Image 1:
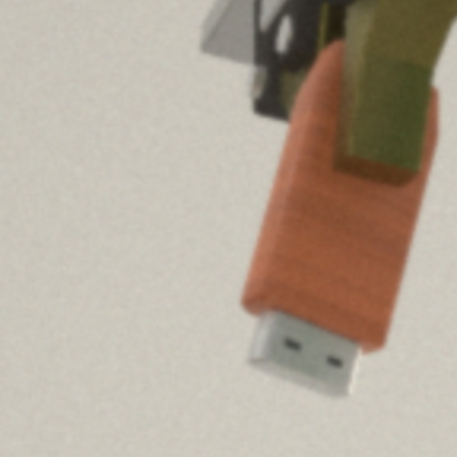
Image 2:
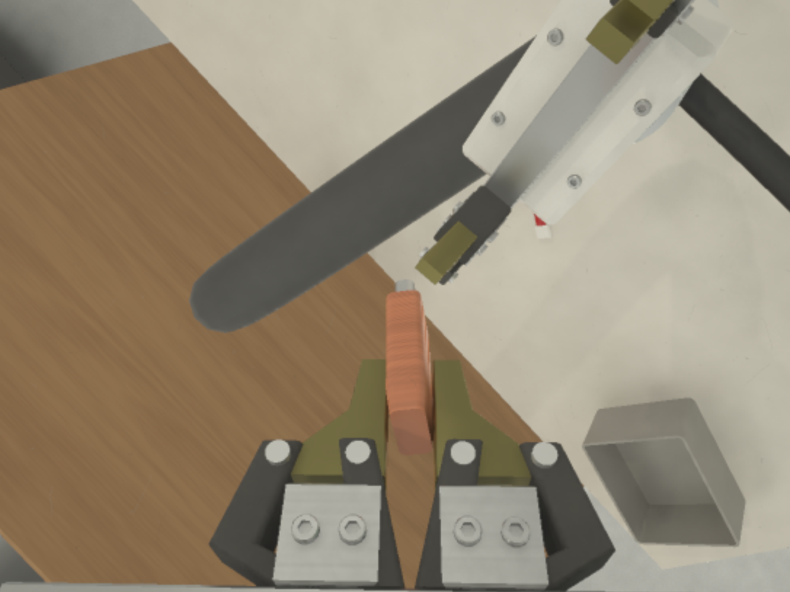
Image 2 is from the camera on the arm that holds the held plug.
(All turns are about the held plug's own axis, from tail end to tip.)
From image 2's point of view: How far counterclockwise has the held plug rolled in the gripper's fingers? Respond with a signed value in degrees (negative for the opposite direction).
+8
